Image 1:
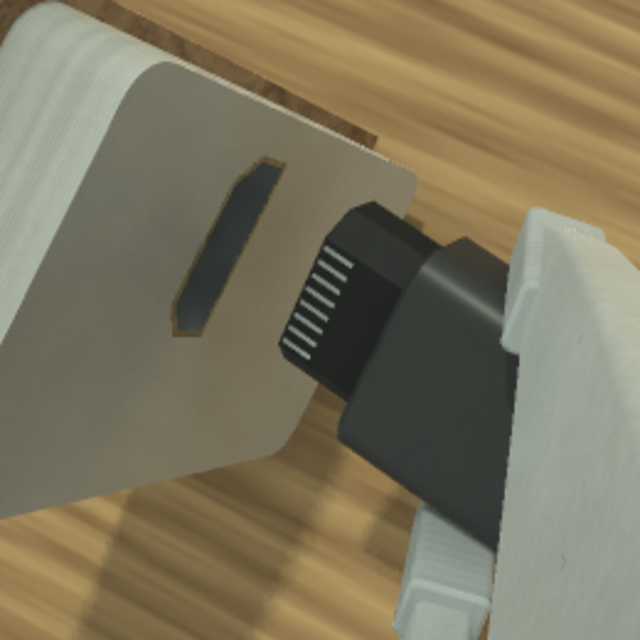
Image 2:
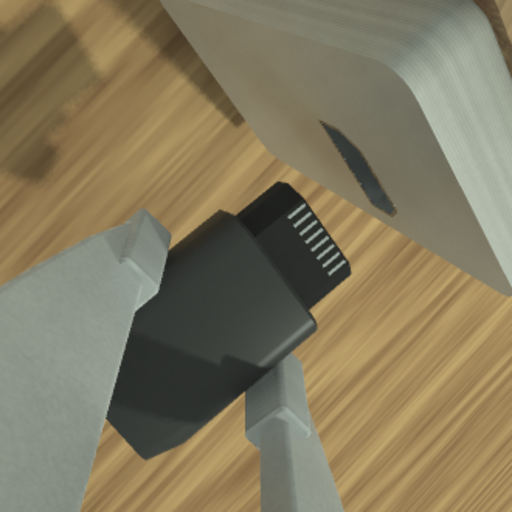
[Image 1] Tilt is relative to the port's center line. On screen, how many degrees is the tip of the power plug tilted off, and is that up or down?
5.1°, up
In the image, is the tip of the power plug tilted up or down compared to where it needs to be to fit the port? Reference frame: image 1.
up
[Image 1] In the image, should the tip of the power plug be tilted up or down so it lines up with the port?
down
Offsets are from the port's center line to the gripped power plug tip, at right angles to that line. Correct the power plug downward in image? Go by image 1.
Yes
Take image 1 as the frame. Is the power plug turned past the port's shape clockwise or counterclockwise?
counterclockwise
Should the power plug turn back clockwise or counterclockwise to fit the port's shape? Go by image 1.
clockwise
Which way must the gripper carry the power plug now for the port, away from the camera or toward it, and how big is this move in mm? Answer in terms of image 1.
Away from the camera, 0.6 mm.
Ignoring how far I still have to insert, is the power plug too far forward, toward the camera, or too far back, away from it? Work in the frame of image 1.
It's too far forward.
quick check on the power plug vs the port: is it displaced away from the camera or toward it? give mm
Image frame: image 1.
toward the camera, 0.6 mm
